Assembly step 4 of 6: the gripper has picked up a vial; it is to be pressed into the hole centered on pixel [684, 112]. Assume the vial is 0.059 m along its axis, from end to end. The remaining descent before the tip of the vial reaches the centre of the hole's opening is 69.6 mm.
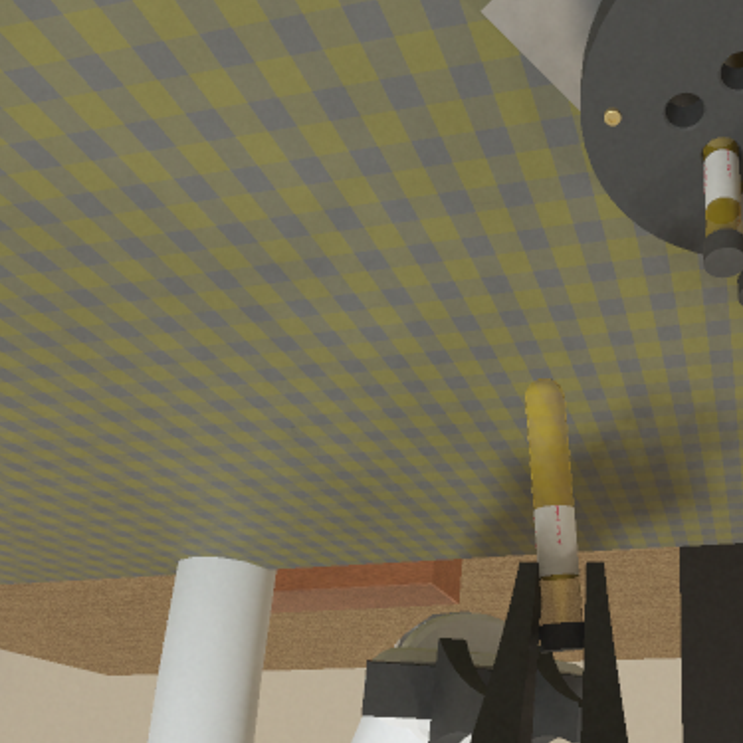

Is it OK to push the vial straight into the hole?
No. Swing the vial's back end 6° to the left and 11° nearer to the camera, pivoting on its leading end. Move the vial 32 mm to the right and 6 mm nearer to the camera. Then slide it straight in.

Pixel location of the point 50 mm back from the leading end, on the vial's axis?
[561, 606]

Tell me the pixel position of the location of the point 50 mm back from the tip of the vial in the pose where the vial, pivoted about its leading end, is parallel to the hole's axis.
[534, 597]

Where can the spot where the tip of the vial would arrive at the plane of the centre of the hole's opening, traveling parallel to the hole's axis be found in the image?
[554, 132]
